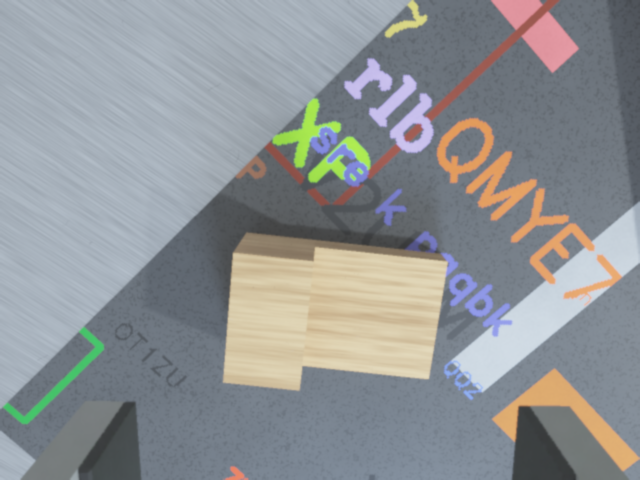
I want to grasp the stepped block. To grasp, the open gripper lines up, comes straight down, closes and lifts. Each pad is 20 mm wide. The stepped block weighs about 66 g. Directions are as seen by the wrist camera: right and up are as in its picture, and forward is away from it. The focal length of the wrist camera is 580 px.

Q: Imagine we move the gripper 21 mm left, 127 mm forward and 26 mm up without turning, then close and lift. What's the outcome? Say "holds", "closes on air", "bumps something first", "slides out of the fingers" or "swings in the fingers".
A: holds

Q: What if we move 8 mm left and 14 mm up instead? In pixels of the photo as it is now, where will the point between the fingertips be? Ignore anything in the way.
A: (287, 381)

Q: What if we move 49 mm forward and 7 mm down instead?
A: (324, 411)
